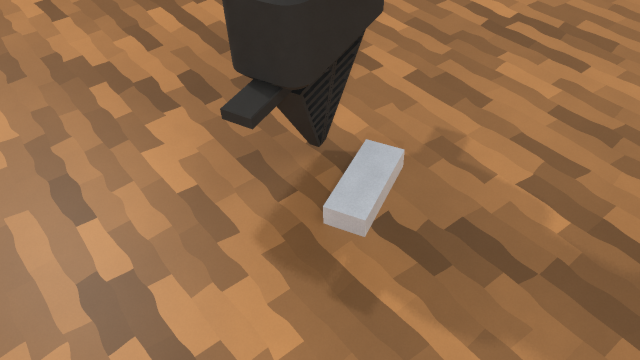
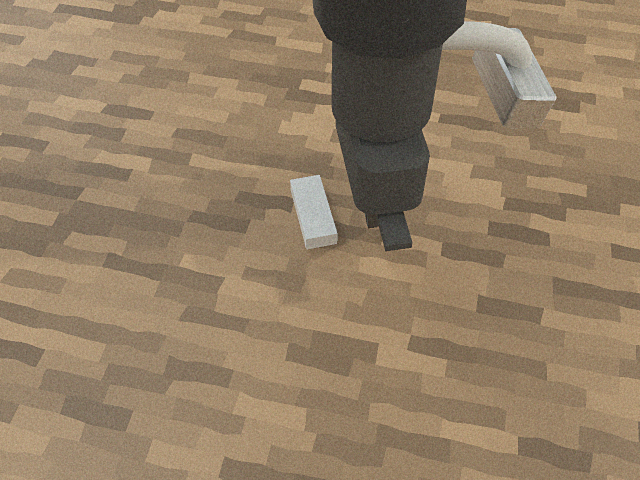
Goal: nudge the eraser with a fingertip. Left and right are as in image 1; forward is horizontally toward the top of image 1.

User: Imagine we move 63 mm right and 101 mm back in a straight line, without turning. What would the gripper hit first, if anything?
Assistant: The eraser
